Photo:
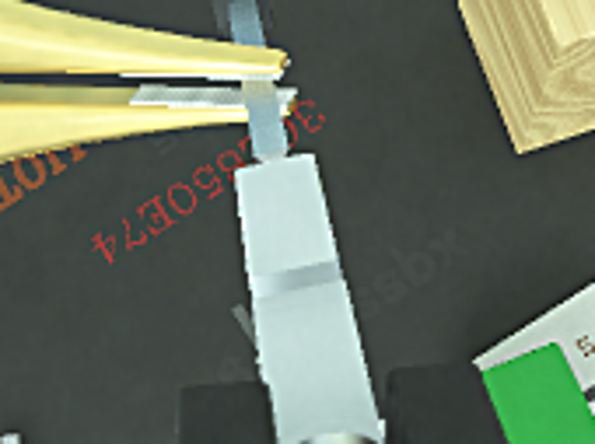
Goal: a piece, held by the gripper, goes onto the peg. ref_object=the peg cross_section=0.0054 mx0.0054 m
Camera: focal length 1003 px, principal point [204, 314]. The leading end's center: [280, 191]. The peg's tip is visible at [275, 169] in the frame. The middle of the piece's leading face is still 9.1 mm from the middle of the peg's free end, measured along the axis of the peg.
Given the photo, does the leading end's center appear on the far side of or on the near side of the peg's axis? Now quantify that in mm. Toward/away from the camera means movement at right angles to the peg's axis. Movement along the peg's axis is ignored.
2.4 mm to the near side
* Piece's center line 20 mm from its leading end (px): [296, 280]
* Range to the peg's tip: 15.8 cm
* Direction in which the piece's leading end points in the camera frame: [-0.05, -0.68, 0.73]
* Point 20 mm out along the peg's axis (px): [291, 250]
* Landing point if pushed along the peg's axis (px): [273, 156]
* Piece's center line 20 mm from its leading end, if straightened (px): [298, 279]
